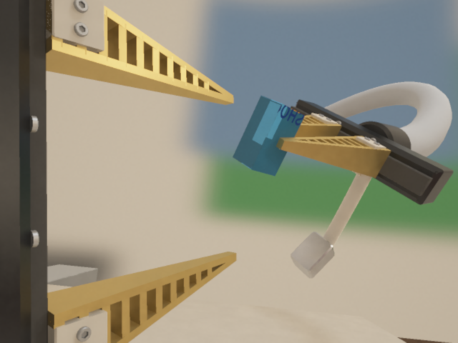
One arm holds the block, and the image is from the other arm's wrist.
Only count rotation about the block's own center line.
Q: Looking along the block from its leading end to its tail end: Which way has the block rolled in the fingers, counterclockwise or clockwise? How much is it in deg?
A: Counterclockwise, 5 degrees

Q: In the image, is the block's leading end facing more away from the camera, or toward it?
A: Toward

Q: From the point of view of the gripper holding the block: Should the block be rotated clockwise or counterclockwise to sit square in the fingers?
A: Counterclockwise

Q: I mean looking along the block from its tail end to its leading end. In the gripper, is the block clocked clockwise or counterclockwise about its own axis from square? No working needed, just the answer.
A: Clockwise

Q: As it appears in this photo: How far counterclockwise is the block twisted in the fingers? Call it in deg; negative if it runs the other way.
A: 5
